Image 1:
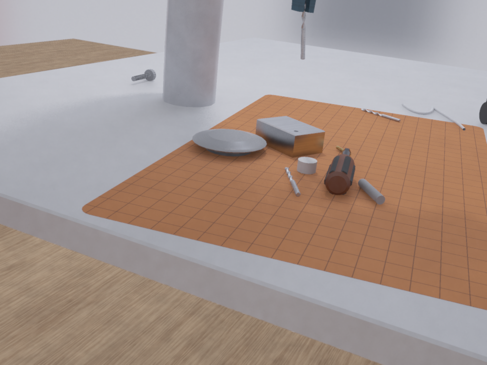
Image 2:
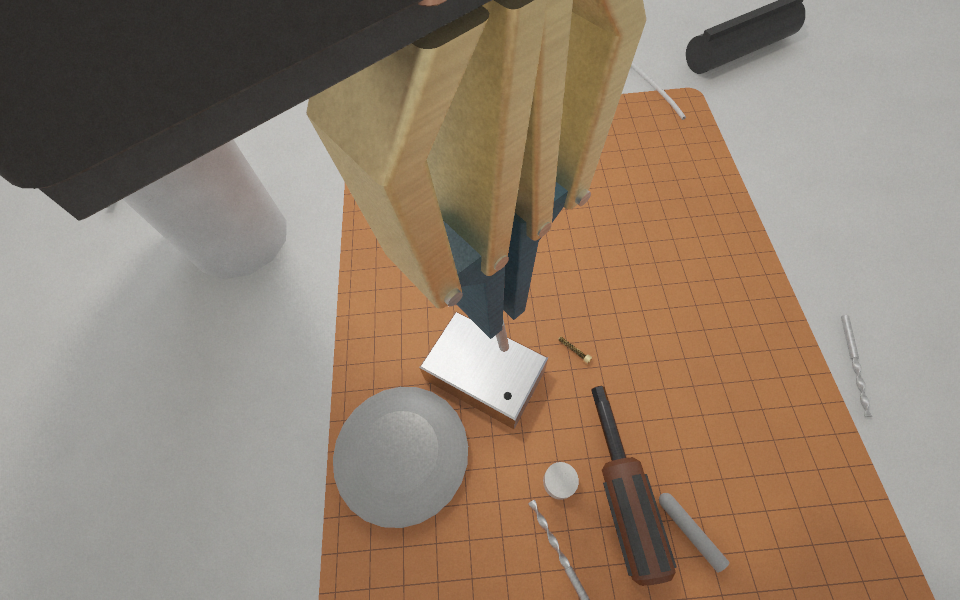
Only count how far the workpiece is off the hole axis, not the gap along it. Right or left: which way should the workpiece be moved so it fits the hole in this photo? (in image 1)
right
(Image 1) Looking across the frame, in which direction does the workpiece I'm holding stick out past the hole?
To the left.
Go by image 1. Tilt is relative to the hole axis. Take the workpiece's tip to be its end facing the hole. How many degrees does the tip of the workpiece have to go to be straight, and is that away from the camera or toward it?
2°, toward the camera
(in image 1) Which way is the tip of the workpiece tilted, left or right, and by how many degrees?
Right, 6 degrees
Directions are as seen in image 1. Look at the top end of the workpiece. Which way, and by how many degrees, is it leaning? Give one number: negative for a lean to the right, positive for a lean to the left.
+6°
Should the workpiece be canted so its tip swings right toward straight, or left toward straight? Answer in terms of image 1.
Left
